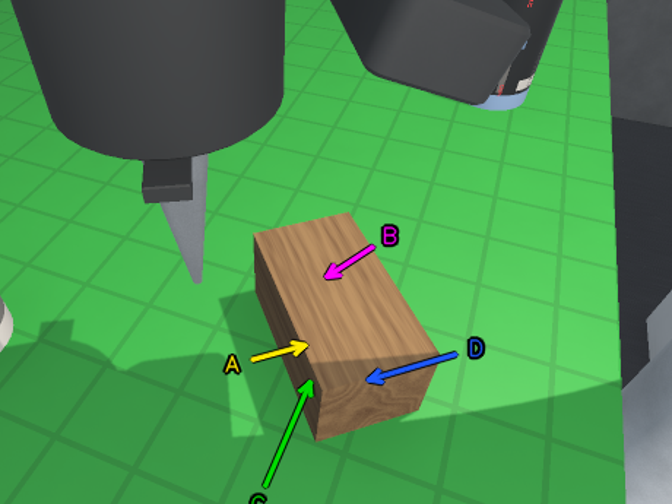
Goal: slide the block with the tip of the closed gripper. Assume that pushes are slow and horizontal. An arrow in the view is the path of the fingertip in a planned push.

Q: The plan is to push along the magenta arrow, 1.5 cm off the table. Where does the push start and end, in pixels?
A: From (372, 247) to (327, 276)

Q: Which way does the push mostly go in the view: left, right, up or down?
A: left

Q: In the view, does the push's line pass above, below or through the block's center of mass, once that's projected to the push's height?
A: Above it

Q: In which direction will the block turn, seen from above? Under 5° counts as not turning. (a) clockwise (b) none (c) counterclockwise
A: c
